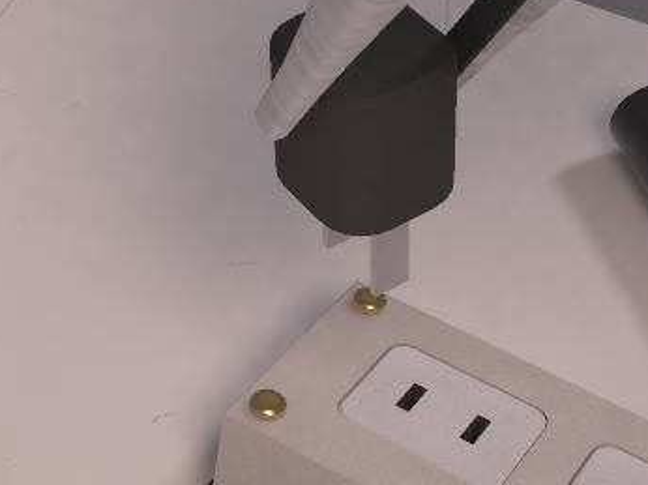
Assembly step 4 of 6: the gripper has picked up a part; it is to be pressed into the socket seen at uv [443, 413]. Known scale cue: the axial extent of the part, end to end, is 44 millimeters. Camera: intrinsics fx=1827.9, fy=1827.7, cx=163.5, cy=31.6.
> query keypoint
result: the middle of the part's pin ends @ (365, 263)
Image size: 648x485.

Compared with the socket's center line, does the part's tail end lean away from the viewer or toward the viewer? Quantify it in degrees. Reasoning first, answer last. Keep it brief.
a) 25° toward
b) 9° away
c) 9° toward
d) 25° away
Tip at (365, 263)
30 mm back along its center line: (363, 119)
If it were straight, that would be at (396, 104)
The difference has a component of 17.6 px toward the viewer
At about 3.61 px/mm, that's 17.6 / 3.61 = 4.9 mm
Its tail end leans asin(4.9 / 30) = 9° that way, so its tip points away from the viewer
Answer: c
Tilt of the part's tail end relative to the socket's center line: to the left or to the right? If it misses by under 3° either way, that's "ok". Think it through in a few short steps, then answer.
Tip at (365, 263)
30 mm back along its center line: (363, 119)
If it were straight, that would be at (396, 104)
The difference has a component of 28.0 px to the left
At about 6.8 px/mm, that's 28.0 / 6.8 = 4.1 mm
Its tail end leans asin(4.1 / 30) = 8° that way, so its tip points to the right
Answer: Left
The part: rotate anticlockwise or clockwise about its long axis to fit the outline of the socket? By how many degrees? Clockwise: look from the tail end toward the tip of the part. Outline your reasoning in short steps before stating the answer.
Across its tip, its midline runs from (348, 271) to (381, 255)
Matched to the socket, that would run from (355, 276) to (375, 251)
So it's rolled about 25° clockwise
Answer: 25° anticlockwise
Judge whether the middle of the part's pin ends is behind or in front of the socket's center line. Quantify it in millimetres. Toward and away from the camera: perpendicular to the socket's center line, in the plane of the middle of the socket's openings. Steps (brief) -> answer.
Tip at (365, 263), socket at (443, 413)
Gap along the axis ≈ 43.4 mm
Pushed straight in, it lands at (325, 465)
Its miss has a component of 79.2 px toward the viewer
Scale that way ≈ 3.92 px/mm
Offset = 79.2 / 3.92 = 20.2 mm
Answer: 20.2 mm in front
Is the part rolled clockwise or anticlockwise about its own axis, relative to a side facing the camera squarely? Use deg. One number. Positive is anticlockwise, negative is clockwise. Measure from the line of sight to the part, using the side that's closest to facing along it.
35
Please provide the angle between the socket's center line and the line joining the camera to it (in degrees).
49
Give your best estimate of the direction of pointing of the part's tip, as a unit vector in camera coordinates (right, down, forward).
[0.08, 0.79, 0.61]
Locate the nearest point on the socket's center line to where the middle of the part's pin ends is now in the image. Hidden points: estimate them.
(489, 216)
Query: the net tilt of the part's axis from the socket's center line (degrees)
12
